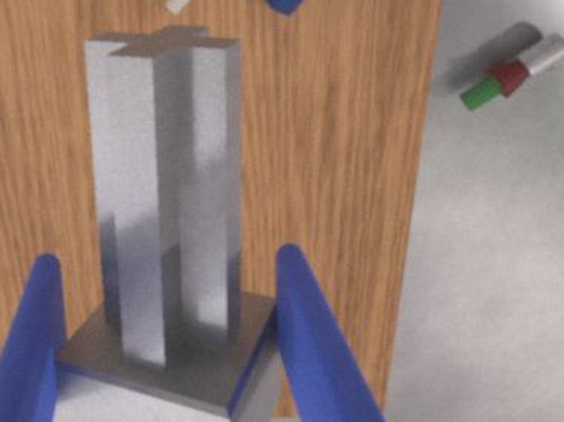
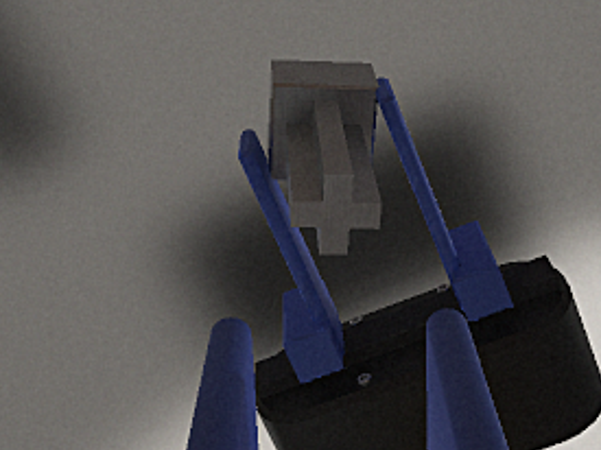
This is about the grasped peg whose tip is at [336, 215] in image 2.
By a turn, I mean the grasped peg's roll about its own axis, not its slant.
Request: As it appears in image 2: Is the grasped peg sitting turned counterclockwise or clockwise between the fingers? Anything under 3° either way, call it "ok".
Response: clockwise
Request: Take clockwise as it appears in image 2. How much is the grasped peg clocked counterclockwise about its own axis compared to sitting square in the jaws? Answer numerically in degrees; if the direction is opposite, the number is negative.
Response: -25
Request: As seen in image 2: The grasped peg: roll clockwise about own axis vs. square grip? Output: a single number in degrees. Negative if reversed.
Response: 25
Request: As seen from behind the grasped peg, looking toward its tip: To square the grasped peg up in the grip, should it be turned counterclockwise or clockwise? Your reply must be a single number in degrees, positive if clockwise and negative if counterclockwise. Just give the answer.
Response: 25
